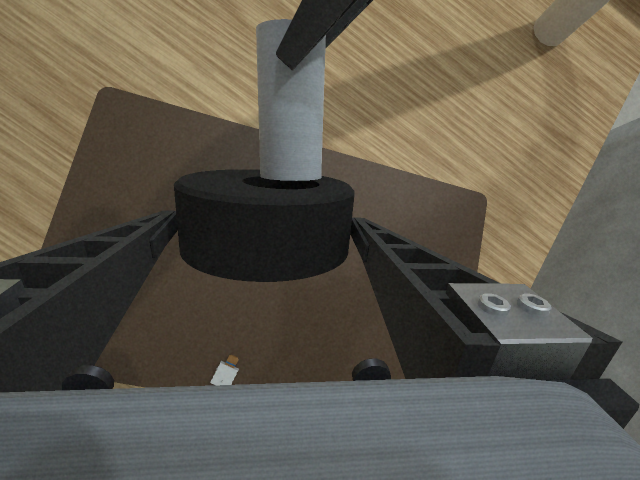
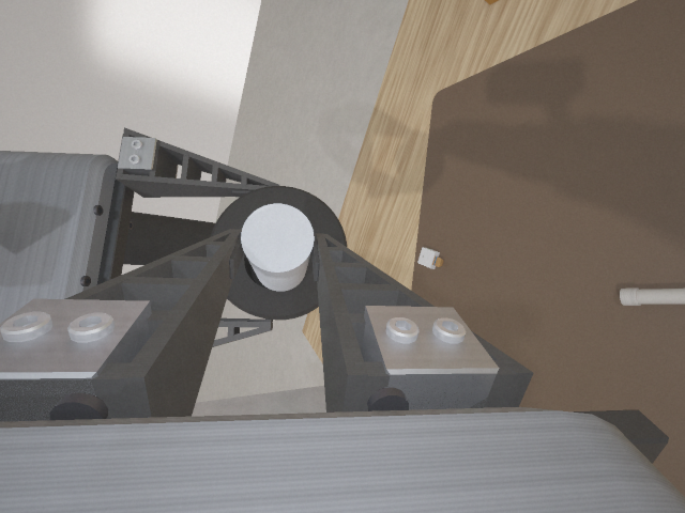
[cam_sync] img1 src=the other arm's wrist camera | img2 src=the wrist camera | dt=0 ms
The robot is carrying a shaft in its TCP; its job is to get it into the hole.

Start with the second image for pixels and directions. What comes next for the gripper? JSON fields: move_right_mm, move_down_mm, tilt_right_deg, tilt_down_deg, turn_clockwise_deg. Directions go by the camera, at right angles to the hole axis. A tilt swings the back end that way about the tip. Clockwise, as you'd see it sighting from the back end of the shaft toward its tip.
{"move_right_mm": -2.7, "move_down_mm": -3.7, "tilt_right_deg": -1, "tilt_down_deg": 2, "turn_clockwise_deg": 0}
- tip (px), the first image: (291, 176)
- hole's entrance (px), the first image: (281, 182)
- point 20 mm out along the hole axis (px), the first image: (282, 124)
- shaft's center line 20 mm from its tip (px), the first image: (291, 120)
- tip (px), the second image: (281, 266)
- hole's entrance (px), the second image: (275, 259)
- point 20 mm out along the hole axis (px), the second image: (272, 250)
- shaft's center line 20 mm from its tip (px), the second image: (280, 256)
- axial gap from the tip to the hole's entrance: 1.8 mm
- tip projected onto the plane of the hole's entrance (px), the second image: (281, 267)
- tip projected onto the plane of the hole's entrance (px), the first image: (290, 181)
